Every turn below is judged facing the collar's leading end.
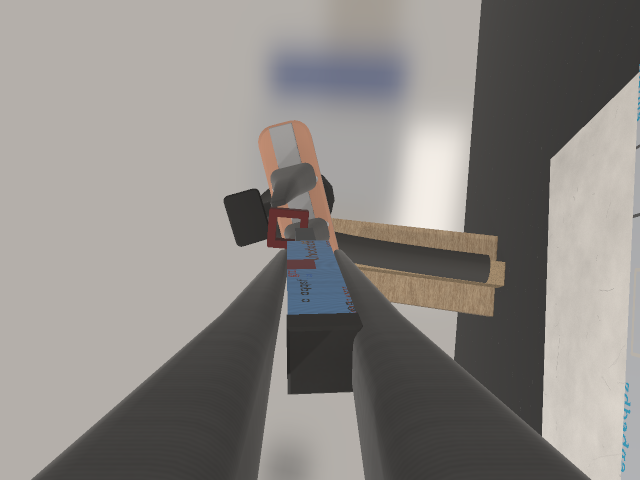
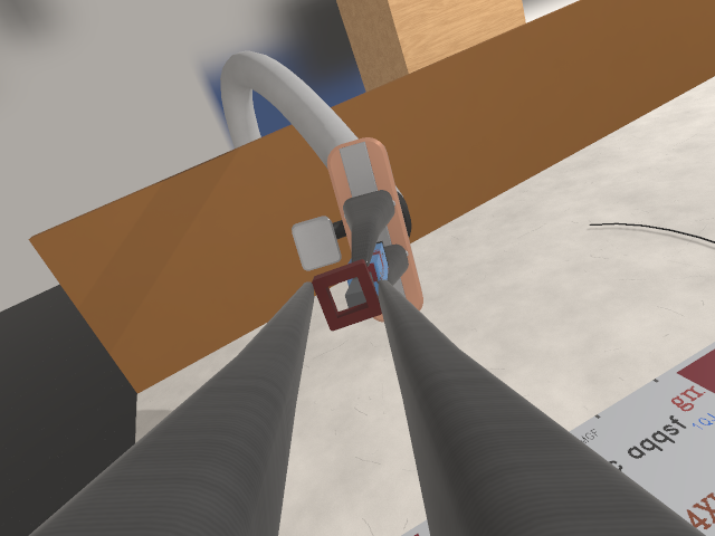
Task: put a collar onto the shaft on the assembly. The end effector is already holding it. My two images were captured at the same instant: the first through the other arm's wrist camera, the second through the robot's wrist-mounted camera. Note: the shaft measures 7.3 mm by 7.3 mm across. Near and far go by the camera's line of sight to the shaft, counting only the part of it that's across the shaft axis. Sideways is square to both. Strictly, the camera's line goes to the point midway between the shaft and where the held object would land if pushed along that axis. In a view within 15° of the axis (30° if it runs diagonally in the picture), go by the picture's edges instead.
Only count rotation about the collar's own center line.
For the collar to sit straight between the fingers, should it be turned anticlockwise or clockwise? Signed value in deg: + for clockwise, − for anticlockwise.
-19

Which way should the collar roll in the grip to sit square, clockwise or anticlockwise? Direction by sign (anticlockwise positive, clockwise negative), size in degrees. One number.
19
